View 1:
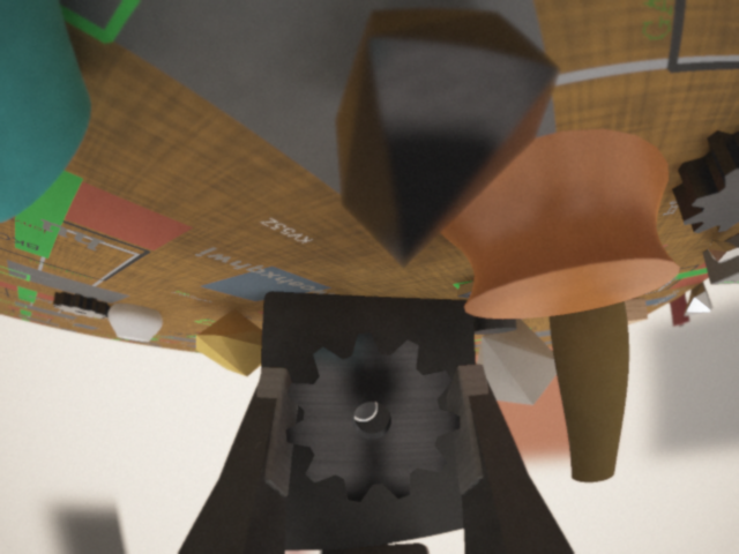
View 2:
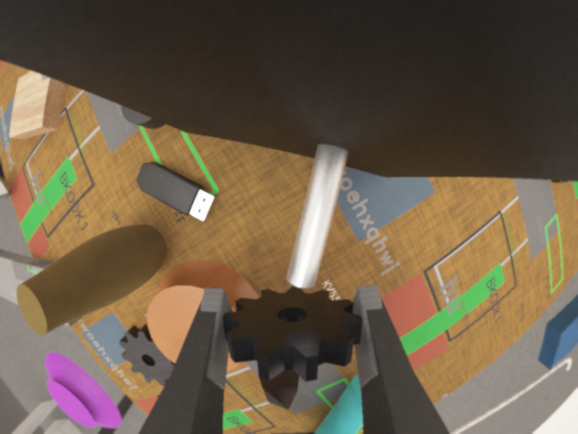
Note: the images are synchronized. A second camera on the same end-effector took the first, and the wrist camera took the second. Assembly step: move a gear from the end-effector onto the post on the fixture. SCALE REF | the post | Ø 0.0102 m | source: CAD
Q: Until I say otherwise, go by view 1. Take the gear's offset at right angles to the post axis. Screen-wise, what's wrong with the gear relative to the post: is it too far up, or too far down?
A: It's too far down on the screen.
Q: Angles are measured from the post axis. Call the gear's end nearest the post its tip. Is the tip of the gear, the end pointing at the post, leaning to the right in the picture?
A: Yes
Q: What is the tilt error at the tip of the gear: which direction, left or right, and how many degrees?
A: Right, 13.8°
